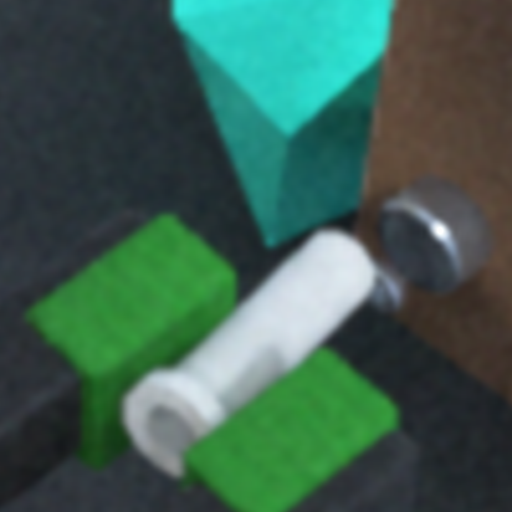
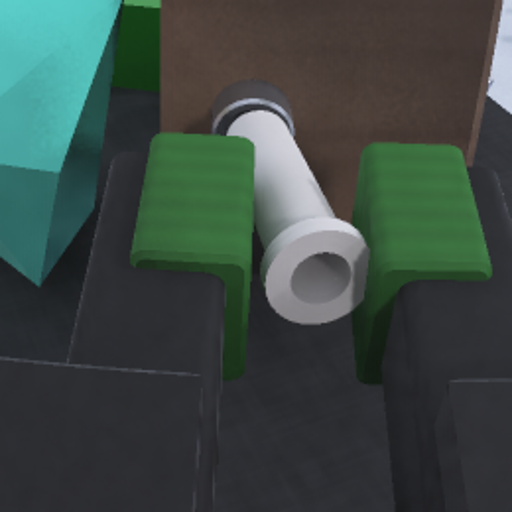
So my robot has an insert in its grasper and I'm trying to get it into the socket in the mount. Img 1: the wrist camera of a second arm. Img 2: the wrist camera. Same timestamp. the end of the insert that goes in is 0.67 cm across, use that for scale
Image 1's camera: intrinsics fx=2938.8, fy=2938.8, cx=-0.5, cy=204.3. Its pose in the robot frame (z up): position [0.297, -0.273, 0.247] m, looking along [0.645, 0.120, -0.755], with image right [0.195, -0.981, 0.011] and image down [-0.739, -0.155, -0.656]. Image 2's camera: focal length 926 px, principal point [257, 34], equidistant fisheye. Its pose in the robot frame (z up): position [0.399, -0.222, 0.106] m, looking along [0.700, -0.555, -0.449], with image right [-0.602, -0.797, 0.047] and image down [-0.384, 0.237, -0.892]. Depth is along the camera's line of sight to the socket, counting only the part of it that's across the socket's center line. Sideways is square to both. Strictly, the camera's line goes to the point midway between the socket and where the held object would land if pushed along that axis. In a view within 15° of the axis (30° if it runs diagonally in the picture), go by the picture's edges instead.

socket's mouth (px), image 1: [415, 250]
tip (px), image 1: [340, 265]
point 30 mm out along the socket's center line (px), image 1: [185, 438]
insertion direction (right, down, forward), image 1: [0.71, -0.52, 0.47]
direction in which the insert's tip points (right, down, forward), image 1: [0.60, -0.50, 0.62]
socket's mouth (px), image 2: [253, 136]
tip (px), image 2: [257, 140]
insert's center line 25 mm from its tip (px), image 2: [318, 272]
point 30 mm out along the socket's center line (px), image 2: [267, 315]
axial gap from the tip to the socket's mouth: 11 mm
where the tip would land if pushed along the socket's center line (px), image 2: [252, 88]
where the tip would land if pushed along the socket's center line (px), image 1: [421, 200]
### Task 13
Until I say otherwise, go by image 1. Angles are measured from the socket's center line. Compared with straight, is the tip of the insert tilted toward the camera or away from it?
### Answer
The tip is tilted 11° away from the camera.
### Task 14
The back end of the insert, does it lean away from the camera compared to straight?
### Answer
No
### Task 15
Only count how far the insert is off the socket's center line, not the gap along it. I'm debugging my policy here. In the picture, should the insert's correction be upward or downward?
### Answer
Downward
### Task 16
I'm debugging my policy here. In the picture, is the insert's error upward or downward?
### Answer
Upward
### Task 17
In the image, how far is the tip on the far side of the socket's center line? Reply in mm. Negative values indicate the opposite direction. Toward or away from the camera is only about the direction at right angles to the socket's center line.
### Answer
-6
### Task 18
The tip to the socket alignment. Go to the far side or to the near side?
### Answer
far side
